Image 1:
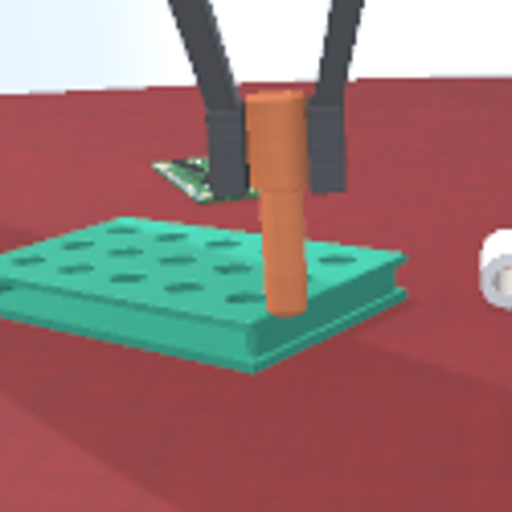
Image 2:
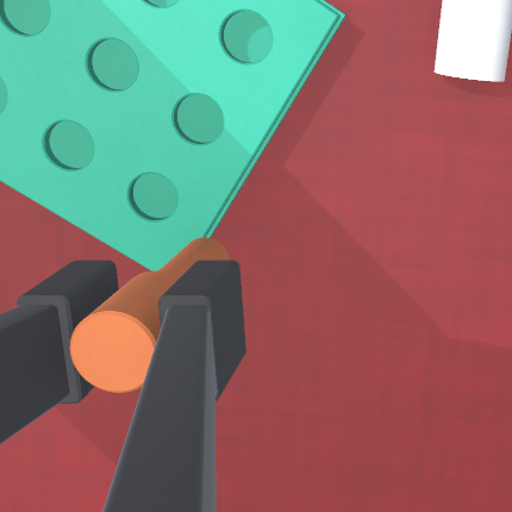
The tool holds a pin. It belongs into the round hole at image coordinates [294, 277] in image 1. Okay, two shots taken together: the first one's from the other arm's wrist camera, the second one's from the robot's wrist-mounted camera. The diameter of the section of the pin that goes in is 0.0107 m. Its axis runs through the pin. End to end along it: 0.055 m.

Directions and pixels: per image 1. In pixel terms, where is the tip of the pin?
[287, 312]
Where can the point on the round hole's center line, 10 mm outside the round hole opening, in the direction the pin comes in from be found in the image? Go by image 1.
[292, 242]
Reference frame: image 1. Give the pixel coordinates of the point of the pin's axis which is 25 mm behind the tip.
[282, 215]
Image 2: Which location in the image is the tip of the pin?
[207, 257]
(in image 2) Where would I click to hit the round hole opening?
[198, 119]
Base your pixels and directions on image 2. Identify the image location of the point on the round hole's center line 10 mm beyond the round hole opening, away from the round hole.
[183, 125]
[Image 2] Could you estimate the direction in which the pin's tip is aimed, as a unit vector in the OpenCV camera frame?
[0.00, -0.27, 0.96]
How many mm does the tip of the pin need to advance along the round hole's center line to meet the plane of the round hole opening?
0.2 mm
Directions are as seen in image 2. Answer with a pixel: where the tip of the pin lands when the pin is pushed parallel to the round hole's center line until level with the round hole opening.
[208, 257]
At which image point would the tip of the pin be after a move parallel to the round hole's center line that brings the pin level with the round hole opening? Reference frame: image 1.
[287, 312]
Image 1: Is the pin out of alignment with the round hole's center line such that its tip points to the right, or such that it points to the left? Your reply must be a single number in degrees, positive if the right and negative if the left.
0.1
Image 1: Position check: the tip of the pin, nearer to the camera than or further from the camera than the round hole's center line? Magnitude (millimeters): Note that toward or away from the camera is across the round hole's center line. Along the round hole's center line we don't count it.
32.4 mm nearer
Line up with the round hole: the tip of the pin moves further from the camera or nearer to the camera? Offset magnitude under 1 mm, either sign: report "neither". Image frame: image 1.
Further
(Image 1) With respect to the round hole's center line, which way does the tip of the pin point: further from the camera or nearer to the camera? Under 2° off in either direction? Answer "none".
none
